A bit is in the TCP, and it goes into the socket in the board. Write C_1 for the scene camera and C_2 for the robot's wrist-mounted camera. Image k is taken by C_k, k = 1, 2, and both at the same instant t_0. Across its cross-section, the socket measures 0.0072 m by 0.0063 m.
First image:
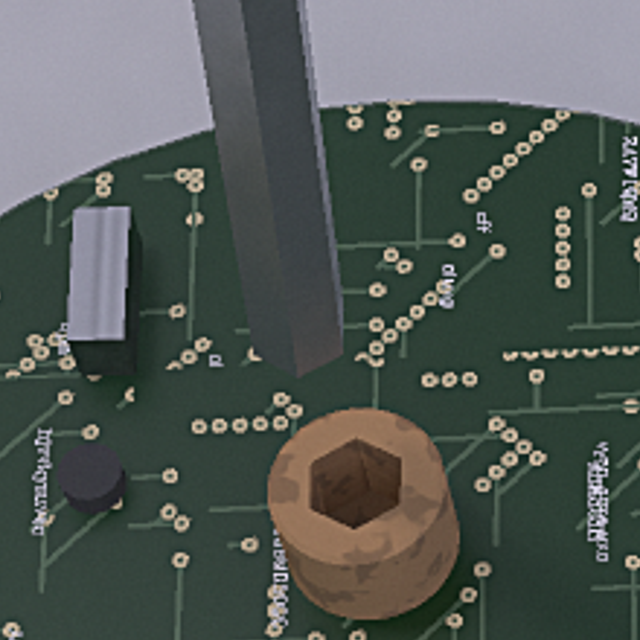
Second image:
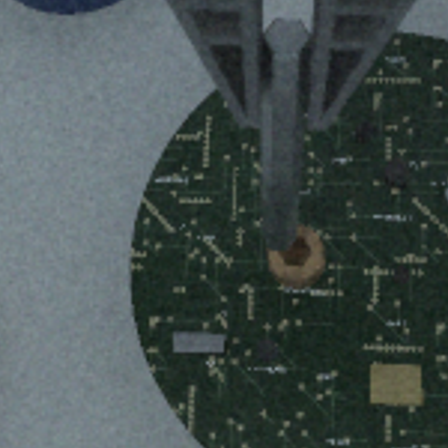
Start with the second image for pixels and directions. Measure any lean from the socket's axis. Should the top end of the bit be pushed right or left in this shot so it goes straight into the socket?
Left.

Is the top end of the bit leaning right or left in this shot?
Right.

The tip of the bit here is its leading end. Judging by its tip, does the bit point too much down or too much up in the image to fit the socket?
down

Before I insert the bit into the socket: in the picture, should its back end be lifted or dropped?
Dropped

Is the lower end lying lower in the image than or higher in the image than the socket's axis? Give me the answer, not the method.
lower

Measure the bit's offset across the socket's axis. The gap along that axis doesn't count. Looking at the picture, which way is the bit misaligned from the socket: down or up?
Down

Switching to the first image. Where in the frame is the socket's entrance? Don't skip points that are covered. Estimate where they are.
(355, 483)

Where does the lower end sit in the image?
(299, 334)

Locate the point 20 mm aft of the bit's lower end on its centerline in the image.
(278, 195)

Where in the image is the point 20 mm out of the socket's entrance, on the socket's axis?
(313, 342)

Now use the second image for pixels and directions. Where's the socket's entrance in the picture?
(295, 252)

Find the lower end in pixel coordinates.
(279, 237)

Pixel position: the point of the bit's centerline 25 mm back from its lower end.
(281, 190)

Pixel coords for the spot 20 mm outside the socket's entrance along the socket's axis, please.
(290, 227)

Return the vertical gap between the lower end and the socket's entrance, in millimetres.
17.1

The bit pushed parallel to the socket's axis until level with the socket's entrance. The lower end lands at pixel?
(284, 258)

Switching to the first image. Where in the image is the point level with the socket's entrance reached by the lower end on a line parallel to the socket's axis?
(335, 454)
